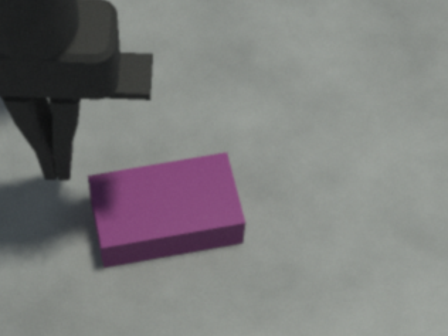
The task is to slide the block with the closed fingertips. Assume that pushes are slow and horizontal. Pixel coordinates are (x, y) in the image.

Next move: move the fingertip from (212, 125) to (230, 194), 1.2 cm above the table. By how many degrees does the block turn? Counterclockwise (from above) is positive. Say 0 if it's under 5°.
-31
